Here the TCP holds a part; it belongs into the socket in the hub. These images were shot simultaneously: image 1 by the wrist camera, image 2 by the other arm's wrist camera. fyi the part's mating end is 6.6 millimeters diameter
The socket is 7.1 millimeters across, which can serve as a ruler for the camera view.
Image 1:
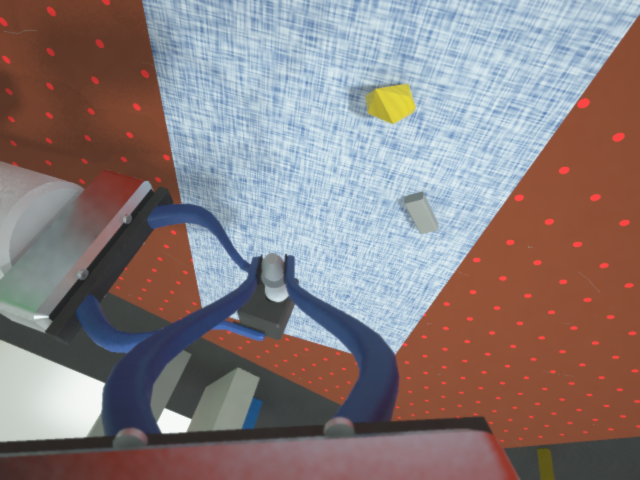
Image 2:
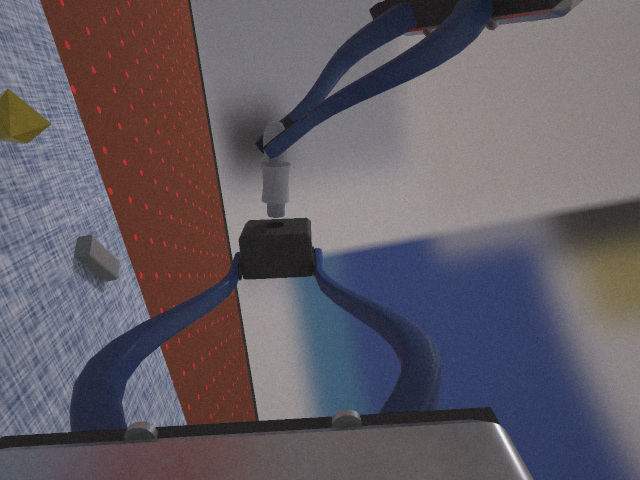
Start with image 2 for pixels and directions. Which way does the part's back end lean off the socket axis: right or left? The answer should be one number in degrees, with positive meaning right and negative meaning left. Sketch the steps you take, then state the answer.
Tip at (276, 215)
30 mm back along its center line: (275, 132)
If it were straight, that would be at (269, 131)
The difference has a component of 6.0 px right
At about 2.94 px/mm, that's 6.0 / 2.94 = 2.0 mm
Its back end leans asin(2.0 / 30) = 4° that way, so its tip points left
Answer: 4

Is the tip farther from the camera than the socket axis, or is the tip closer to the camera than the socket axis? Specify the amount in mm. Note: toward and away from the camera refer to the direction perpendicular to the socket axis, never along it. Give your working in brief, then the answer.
Image 2: tip at (276, 215), socket at (274, 224)
Image 1: tip at (278, 294), socket at (273, 294)
Let g be the gap along the axis, d the offset away from image 2's camera, and s the offset to the right in image 2
s ≈ 0.9 mm
In image 2 it looks 3.6 mm out along the axis: 0.95 g + 0.32 d = 3.6
In image 1 it looks 2.3 mm across the axis (right is positive): 0.93 d - 0.36 s = 2.3
Solving: g = 2.8 mm, d = 2.8 mm
Answer: farther, 2.8 mm

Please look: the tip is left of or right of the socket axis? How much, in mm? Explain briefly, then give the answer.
Tip at (276, 215), socket at (274, 224)
Gap along the axis ≈ 2.9 mm
Pushed straight in, it lands at (276, 222)
Its miss has a component of 2.4 px right
Scale that way ≈ 2.7 px/mm
Offset = 2.4 / 2.7 = 0.9 mm
Answer: right, 0.9 mm

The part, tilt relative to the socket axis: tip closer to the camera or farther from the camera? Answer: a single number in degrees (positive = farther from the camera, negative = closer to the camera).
2

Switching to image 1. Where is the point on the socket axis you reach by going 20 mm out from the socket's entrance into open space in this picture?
(271, 272)

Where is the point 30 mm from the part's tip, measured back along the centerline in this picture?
(272, 262)

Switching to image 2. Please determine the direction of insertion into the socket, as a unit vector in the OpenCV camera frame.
[0.03, 0.93, 0.37]

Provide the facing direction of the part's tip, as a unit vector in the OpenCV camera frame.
[-0.04, 0.92, 0.40]

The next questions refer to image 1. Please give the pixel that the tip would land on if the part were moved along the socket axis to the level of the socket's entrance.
(279, 297)

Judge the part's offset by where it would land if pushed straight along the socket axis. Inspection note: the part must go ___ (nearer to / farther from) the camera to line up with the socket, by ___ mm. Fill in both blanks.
Farther from, 1.8 mm

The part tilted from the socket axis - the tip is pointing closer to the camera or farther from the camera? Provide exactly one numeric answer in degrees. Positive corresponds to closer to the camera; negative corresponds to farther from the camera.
-3

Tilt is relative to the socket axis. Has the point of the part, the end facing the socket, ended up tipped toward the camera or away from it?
Away from it
